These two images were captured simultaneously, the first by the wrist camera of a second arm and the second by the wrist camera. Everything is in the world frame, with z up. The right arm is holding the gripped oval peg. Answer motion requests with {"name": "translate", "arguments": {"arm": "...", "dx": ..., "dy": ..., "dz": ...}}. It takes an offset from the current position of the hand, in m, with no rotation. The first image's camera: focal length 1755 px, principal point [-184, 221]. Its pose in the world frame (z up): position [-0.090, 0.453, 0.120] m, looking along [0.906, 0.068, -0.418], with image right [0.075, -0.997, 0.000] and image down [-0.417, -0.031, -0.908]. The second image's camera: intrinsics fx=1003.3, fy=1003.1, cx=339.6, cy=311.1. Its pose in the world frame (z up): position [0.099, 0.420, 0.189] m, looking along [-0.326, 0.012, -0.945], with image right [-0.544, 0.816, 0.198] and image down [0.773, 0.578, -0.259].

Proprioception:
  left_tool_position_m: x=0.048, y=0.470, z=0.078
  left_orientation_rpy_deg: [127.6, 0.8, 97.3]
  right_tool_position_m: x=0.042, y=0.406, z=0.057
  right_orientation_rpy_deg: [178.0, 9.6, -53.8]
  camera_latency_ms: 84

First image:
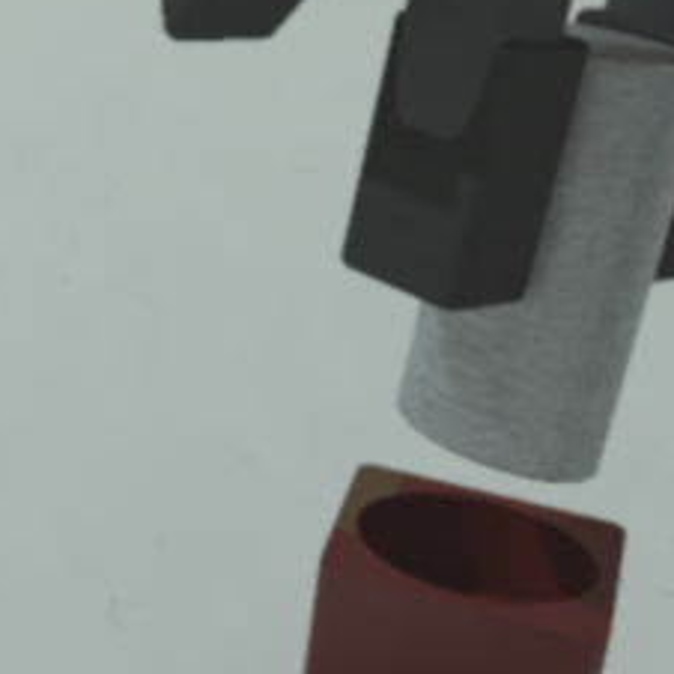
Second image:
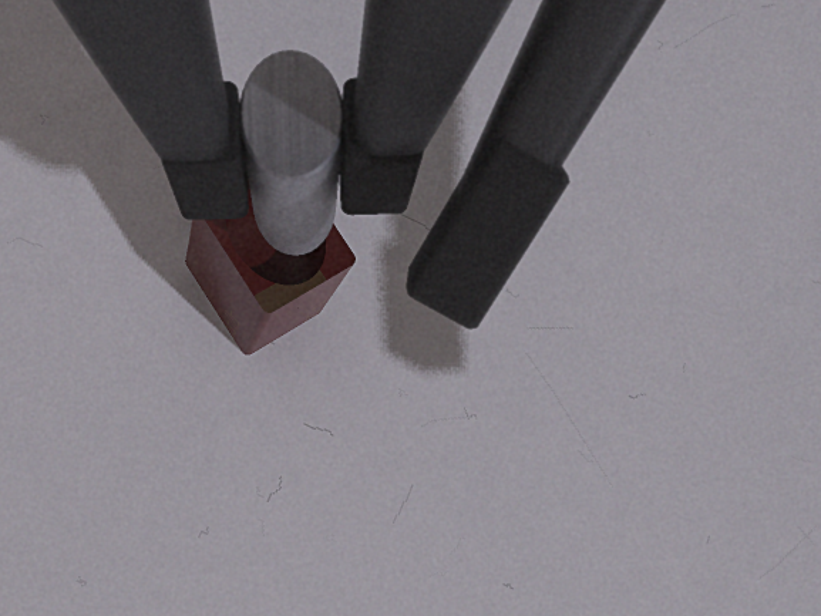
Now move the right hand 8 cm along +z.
{"name": "translate", "arguments": {"arm": "right", "dx": 0.000, "dy": 0.000, "dz": 0.080}}
